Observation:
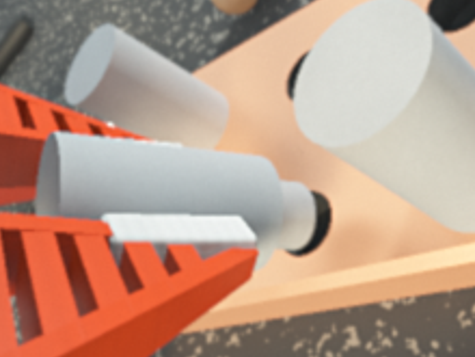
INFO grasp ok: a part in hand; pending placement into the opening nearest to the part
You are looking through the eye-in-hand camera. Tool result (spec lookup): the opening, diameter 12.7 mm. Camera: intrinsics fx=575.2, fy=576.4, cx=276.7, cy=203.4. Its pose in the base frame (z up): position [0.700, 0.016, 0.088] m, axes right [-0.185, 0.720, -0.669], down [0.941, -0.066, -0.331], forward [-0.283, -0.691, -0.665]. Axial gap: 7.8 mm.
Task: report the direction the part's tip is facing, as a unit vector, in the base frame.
[-0.25, 0.25, -0.93]
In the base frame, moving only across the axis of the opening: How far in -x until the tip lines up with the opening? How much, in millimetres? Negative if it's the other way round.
1.5
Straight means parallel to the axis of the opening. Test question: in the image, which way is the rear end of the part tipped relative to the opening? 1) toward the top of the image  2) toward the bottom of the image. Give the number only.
2
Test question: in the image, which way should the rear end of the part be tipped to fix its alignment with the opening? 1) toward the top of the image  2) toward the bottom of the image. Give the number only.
1
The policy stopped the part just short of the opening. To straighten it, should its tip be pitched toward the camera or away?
Its tip should be pitched away from the camera.
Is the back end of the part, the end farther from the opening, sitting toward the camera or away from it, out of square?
Away from it
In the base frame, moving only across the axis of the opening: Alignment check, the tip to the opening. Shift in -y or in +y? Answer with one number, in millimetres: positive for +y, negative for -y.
-5.2
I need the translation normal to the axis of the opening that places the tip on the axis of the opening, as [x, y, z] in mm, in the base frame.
[-1.5, -5.2, 0.0]
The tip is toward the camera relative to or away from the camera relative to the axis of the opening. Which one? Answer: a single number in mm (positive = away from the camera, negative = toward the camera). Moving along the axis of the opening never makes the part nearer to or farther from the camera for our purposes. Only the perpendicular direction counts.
-5.4
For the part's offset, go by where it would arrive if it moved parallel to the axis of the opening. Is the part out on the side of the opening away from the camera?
No
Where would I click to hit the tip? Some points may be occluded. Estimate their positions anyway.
(297, 216)
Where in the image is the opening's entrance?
(304, 223)
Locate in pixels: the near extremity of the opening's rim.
(328, 234)
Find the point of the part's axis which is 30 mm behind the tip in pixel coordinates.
(117, 205)
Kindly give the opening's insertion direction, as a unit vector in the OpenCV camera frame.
[0.67, 0.33, 0.67]
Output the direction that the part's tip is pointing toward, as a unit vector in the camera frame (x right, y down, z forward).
[0.85, 0.06, 0.52]
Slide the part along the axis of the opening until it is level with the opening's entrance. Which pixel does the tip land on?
(325, 230)
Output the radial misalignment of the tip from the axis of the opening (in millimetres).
5.4 mm
